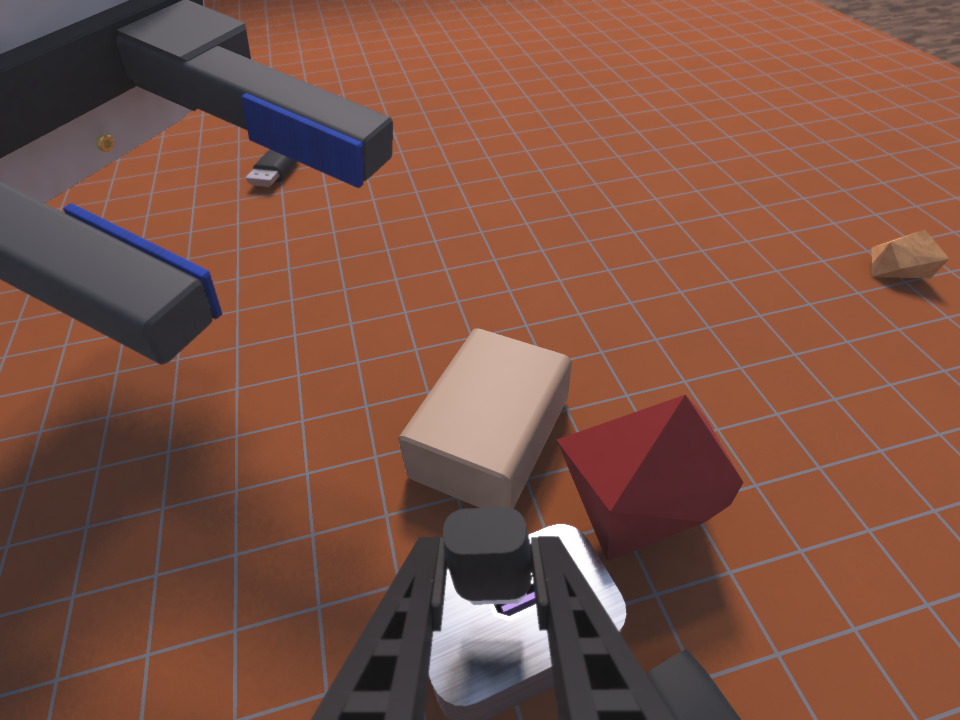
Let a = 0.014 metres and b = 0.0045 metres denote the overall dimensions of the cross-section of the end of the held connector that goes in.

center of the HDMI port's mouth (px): [523, 598]
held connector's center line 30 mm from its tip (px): [484, 532]
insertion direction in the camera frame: [0.04, 0.68, 0.73]
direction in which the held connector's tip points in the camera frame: [0.09, 0.66, 0.74]
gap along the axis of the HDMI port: 12.1 mm
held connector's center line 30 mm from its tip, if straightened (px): [492, 529]
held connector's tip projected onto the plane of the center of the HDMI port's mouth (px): [496, 614]
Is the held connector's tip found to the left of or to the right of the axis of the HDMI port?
left
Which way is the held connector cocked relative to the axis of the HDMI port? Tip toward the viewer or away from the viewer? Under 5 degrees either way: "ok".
ok
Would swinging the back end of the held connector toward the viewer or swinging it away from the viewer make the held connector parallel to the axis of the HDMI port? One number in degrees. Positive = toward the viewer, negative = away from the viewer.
-1
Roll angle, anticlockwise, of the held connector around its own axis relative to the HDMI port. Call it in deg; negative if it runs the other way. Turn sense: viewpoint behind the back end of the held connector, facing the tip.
-23
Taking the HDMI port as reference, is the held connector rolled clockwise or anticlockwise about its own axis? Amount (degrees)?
clockwise, 23 degrees
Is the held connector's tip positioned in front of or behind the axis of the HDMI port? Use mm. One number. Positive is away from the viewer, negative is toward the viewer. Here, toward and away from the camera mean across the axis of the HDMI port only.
-4.0
